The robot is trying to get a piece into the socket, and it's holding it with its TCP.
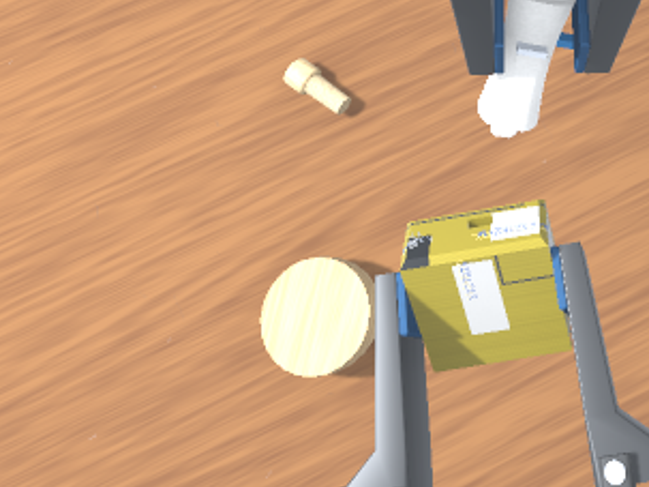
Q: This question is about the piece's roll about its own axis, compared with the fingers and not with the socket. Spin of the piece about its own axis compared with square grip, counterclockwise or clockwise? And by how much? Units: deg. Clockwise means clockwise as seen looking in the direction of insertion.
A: Unclear from this view: somewhere between 7° clockwise and 25° counterclockwise. I'd look again from closer, or from another side.

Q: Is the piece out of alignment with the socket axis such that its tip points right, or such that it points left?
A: left

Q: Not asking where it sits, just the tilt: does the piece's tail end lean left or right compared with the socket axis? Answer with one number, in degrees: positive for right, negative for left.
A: 22

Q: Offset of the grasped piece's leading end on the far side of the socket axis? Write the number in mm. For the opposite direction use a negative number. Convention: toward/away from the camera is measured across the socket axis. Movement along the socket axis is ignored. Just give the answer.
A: -5.6

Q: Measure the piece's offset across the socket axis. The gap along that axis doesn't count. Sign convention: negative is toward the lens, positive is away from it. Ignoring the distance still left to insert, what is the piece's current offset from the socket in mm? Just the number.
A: -5.6

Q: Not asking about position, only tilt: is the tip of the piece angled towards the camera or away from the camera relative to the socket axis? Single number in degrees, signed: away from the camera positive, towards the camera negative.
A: 12

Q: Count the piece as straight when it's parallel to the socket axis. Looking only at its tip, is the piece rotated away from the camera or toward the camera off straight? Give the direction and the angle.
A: Away from the camera, 12°

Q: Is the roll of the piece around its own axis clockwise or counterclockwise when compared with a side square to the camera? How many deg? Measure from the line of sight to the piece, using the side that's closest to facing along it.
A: Hard to tell from this view: somewhere between 12° clockwise and 19° counterclockwise. I'd look again from closer, or from another side.

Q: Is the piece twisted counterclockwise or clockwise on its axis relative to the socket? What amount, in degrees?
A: Unclear from this view: probably between 15° clockwise and 16° counterclockwise. I'd look again from closer, or from another side.
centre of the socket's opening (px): x=480, y=222
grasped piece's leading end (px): x=501, y=133
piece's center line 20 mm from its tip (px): x=520, y=68
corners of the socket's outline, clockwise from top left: x=467, y=219, x=492, y=215, x=492, y=224, x=467, y=228
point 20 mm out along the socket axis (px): x=463, y=159
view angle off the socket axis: 51°
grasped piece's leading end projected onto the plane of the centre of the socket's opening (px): x=523, y=224
